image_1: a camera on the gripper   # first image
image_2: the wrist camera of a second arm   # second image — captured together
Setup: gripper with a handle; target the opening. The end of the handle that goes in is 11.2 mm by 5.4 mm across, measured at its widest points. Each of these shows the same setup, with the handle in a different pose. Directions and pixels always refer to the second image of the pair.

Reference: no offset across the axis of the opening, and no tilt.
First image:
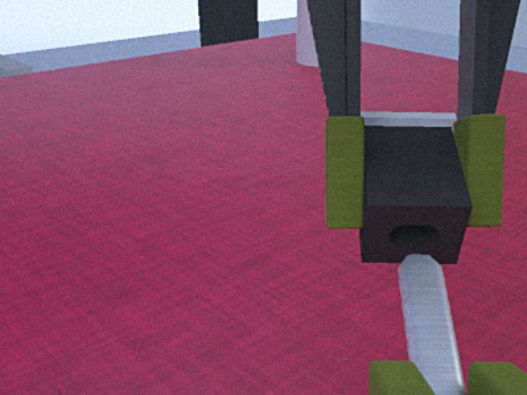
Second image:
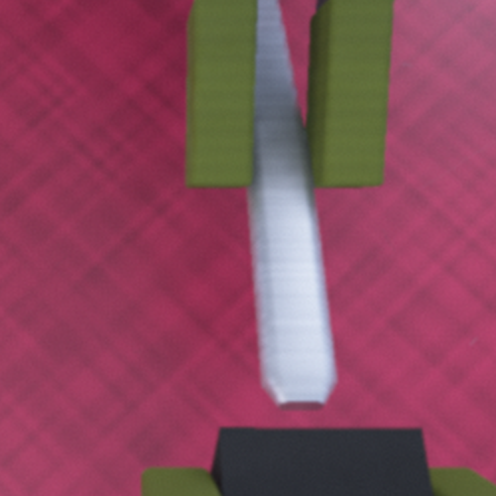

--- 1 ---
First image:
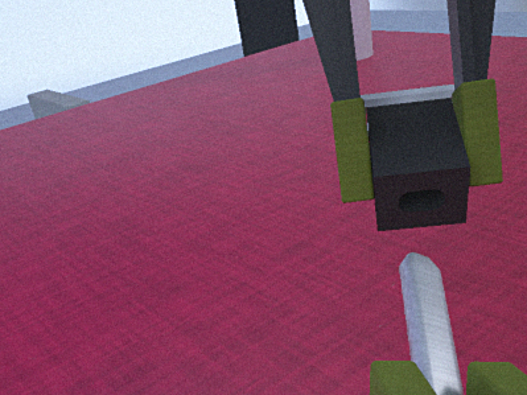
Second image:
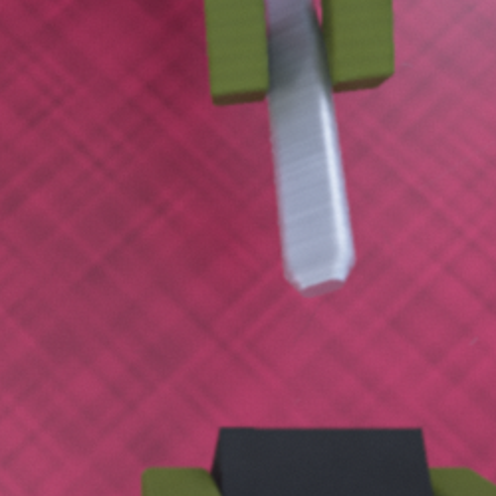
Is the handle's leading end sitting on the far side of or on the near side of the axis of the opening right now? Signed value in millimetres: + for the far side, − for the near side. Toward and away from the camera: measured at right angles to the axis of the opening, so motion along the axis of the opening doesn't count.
-3
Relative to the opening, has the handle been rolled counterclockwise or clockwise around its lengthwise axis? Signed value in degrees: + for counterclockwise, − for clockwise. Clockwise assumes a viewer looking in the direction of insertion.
-32
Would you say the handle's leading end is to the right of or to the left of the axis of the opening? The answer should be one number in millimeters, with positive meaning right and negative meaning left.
5
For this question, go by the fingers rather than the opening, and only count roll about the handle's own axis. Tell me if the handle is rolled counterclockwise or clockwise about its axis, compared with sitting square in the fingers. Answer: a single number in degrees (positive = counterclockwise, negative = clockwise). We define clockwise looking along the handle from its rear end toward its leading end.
-23
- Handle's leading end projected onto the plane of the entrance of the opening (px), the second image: (340, 449)
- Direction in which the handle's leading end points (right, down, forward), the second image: [-0.02, 0.88, -0.47]

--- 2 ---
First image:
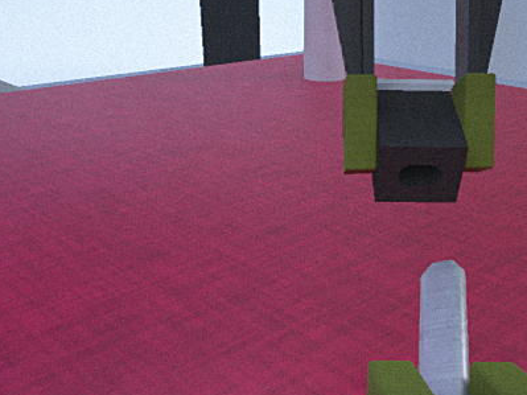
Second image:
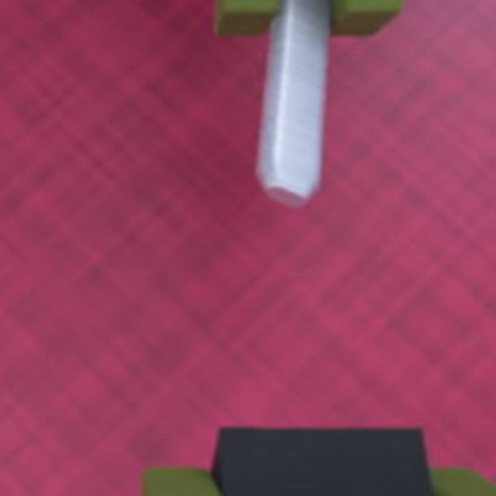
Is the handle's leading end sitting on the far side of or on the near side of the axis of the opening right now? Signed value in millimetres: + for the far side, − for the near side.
-3
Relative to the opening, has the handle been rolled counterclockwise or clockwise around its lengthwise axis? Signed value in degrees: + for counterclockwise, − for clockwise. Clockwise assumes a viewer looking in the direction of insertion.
24
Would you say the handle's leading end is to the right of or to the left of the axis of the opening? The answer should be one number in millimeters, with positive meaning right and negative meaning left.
1
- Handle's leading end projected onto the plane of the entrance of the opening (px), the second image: (311, 450)
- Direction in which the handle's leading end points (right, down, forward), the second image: [-0.16, 0.87, -0.47]
